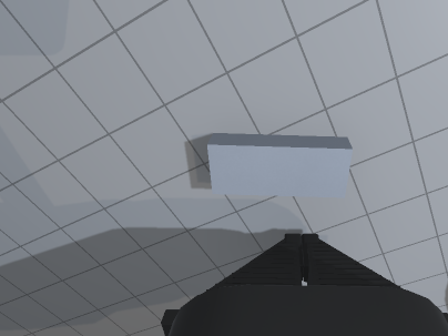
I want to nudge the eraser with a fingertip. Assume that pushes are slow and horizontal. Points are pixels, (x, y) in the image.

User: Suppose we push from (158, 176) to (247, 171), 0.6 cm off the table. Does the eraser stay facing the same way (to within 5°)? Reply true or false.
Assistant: true
